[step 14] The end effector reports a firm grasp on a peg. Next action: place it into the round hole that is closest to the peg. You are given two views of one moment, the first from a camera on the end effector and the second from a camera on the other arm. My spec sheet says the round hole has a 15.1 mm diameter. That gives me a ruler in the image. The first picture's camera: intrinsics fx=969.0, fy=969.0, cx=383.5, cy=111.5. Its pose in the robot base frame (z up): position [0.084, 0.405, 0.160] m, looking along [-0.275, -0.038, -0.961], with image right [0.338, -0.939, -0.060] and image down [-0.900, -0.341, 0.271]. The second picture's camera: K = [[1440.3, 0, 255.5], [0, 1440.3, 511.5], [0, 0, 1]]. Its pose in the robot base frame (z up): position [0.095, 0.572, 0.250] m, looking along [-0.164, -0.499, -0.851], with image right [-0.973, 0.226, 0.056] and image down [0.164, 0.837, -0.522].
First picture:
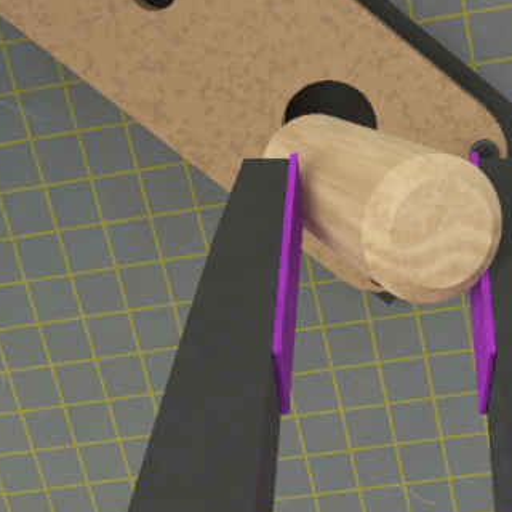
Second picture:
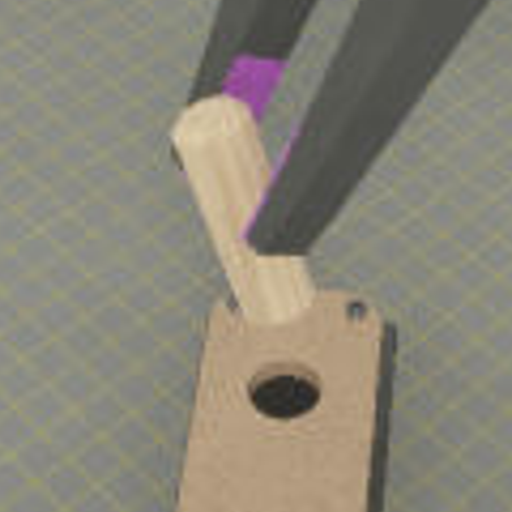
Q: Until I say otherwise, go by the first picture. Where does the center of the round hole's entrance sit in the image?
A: (329, 127)
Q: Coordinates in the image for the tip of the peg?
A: (310, 166)
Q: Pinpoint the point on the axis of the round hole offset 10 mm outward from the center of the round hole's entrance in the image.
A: (325, 142)
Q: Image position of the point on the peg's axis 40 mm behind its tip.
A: (432, 228)
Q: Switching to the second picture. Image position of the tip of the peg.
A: (281, 309)
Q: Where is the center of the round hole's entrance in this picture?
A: (284, 389)
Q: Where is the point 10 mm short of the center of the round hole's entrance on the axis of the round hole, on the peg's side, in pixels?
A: (283, 358)
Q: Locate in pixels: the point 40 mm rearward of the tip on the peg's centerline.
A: (211, 124)
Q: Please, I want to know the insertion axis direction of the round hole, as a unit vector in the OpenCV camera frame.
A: [0.04, 0.53, 0.85]
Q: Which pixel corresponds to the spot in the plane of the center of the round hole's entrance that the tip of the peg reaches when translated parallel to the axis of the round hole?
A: (284, 394)
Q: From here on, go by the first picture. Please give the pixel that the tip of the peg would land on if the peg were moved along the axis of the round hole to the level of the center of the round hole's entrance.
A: (323, 123)
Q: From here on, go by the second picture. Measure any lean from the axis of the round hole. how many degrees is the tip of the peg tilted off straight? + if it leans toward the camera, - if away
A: +15°
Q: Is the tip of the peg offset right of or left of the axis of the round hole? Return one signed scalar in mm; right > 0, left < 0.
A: 0.0
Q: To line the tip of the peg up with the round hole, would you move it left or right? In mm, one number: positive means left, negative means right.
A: 0.0
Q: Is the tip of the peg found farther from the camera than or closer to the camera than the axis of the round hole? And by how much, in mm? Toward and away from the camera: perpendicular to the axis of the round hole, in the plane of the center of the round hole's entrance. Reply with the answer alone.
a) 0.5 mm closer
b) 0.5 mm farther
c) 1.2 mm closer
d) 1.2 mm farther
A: c
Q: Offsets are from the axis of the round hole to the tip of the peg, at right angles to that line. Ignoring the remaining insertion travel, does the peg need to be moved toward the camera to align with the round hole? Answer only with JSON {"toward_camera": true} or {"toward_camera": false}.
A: {"toward_camera": false}
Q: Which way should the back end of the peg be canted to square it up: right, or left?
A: It should be canted right.
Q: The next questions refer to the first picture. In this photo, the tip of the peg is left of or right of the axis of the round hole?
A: Left
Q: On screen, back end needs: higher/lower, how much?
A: Lower, 6°
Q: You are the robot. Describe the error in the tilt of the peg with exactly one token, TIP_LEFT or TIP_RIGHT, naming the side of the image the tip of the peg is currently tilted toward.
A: TIP_LEFT
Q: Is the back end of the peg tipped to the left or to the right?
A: right
